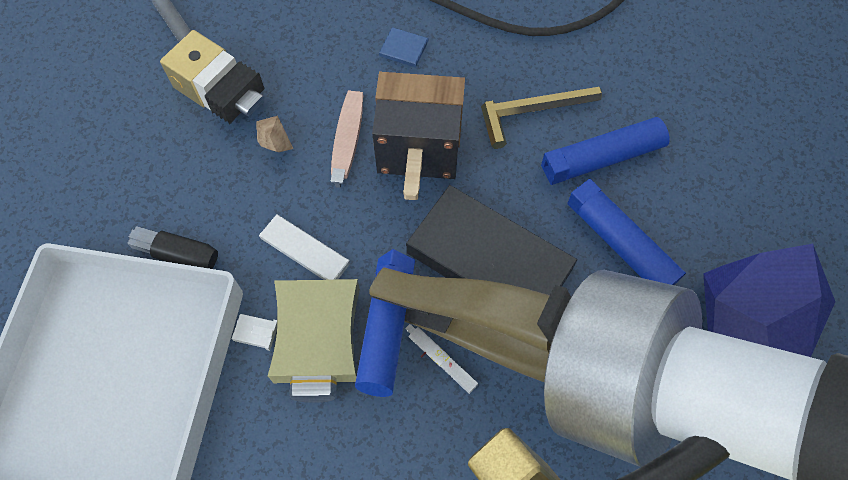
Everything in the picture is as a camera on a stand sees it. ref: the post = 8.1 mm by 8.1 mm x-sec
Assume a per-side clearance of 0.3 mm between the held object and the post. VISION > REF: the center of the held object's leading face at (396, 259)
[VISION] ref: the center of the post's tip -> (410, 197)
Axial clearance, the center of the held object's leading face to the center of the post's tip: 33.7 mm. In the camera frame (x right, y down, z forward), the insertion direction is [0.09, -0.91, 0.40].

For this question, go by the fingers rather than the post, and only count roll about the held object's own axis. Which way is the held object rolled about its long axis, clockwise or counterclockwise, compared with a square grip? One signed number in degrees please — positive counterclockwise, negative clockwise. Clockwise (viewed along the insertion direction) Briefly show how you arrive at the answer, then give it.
Across its leading end, its midline runs from (385, 253) to (407, 264)
Square in the fingers, that would run from (390, 251) to (402, 266)
So it's rolled about 28° counterclockwise
Answer: 28

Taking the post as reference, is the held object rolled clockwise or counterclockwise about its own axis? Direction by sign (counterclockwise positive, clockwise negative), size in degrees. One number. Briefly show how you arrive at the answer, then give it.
Across its leading end, its midline runs from (385, 253) to (407, 264)
Matched to the post, that would run from (382, 257) to (410, 260)
So it's rolled about 36° clockwise
Answer: -36

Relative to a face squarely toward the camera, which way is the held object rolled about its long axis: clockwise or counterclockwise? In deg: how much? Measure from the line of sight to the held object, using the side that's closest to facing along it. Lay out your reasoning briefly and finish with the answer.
Across its leading end, its midline runs from (385, 253) to (407, 264)
Square to the camera, that would run from (382, 256) to (410, 261)
So it's rolled about 30° clockwise
Answer: clockwise, 30°

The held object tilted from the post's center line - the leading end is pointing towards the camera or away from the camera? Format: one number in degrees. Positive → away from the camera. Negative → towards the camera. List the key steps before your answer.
Leading end at (396, 259)
50 mm back along its center line: (382, 340)
If it were straight, that would be at (386, 346)
The difference has a component of 3.9 px towards the camera
At about 0.53 px/mm, that's 3.9 / 0.53 = 7.4 mm
Its back end leans asin(7.4 / 50) = 9° that way, so its leading end points away from the camera
Answer: 9

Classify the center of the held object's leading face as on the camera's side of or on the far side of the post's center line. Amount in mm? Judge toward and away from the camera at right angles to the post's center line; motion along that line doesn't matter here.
far side, 10.2 mm

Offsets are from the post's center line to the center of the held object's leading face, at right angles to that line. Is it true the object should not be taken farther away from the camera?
Yes

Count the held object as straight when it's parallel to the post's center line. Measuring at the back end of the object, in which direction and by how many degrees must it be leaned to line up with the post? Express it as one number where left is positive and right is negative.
-3°

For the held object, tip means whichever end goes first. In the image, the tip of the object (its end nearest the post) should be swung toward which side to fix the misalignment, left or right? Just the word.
left

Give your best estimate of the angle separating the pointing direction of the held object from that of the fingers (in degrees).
68°

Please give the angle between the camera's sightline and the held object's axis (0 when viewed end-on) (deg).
59°

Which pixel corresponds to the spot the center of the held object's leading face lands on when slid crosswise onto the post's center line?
(404, 252)

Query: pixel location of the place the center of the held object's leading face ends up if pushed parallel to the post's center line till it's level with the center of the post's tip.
(402, 205)
